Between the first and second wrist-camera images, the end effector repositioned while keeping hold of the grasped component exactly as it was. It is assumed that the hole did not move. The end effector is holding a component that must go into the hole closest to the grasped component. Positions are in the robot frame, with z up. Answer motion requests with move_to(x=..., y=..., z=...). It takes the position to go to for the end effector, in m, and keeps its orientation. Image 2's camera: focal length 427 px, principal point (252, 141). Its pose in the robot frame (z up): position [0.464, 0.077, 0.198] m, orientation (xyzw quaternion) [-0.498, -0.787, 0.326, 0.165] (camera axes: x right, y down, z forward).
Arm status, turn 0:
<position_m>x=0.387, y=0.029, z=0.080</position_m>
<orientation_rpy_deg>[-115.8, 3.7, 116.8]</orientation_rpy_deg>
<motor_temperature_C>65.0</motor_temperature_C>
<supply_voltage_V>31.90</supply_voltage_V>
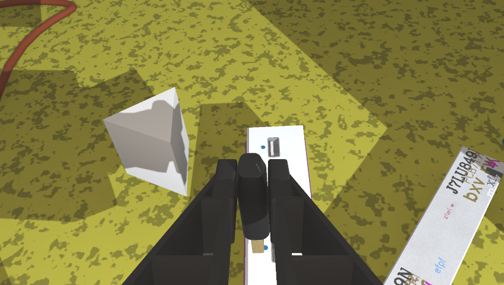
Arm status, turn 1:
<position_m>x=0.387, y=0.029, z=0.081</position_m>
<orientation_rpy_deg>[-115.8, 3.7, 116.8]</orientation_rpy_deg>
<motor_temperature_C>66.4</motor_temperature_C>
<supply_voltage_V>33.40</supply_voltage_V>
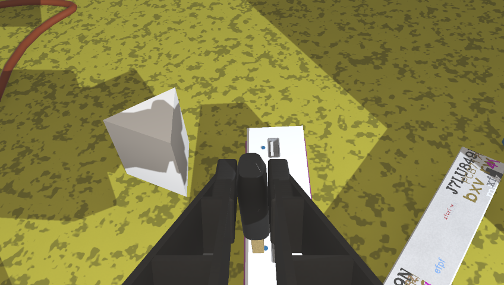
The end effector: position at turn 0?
x=0.387, y=0.029, z=0.080
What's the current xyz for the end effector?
x=0.387, y=0.029, z=0.081
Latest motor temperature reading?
66.4 C
